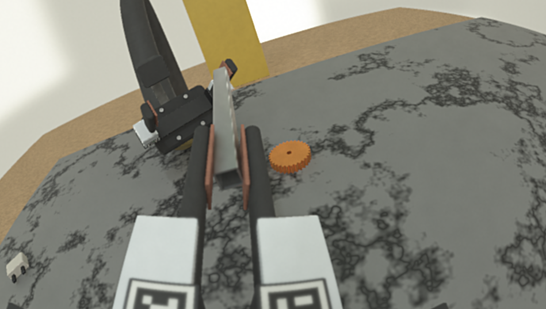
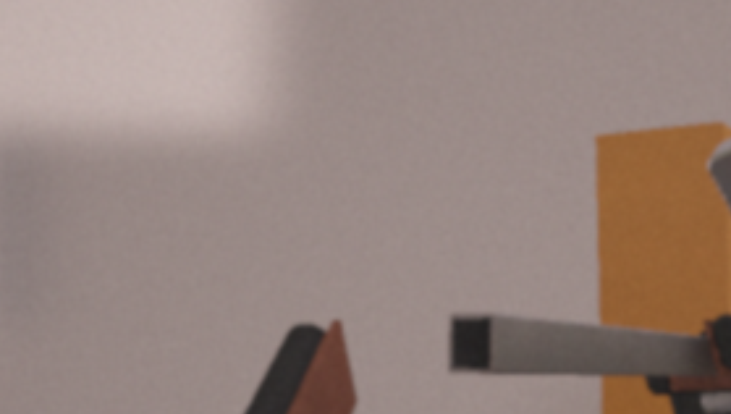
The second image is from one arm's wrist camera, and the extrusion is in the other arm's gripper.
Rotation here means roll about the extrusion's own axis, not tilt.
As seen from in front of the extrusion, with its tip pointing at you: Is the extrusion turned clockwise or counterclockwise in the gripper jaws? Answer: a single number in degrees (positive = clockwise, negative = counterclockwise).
19
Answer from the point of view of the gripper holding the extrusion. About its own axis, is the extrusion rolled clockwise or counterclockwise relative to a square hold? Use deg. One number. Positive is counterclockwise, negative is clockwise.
19
